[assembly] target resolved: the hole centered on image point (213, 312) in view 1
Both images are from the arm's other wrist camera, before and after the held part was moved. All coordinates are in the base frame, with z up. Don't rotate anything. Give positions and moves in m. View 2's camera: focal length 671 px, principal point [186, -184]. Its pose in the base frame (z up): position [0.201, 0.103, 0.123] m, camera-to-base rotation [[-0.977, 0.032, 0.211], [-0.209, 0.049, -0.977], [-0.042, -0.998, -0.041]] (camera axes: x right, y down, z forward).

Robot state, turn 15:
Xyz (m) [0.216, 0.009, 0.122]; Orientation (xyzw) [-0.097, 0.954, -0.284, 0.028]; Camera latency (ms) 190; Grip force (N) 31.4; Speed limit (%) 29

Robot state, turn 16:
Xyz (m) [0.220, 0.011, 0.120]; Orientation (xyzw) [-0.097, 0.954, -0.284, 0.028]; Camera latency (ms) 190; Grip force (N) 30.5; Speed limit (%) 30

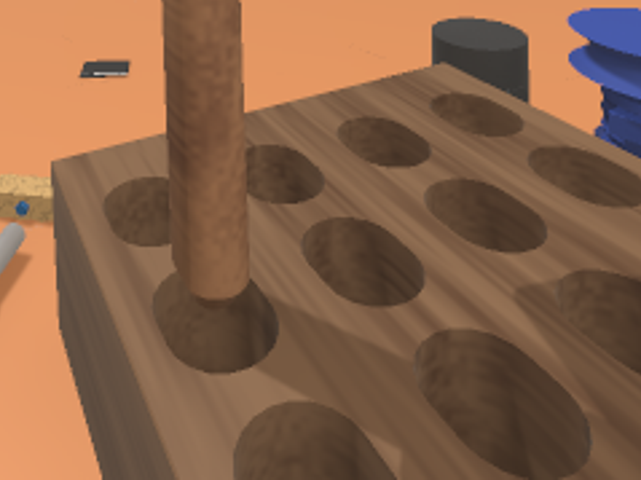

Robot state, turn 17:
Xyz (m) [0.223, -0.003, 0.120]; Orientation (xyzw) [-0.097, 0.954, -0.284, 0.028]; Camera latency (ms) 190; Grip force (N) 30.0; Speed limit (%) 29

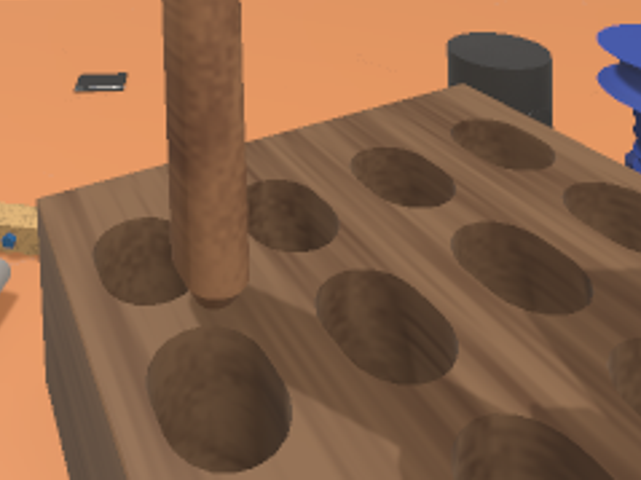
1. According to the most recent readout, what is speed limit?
29%
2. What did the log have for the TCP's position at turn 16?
[0.220, 0.011, 0.120]
